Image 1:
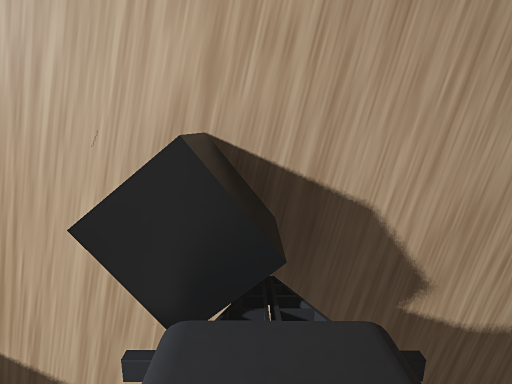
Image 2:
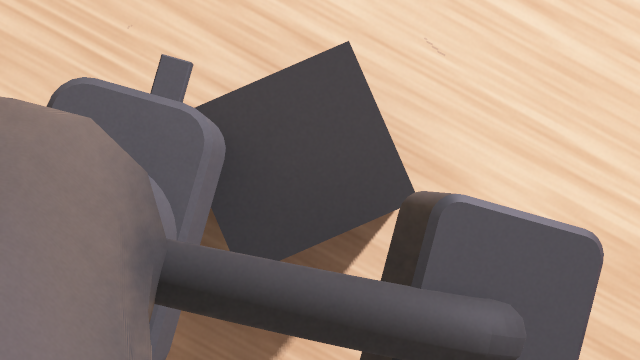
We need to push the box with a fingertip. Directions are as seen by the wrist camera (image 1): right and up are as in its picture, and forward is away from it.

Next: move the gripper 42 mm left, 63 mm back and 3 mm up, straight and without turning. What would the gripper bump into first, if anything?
The box
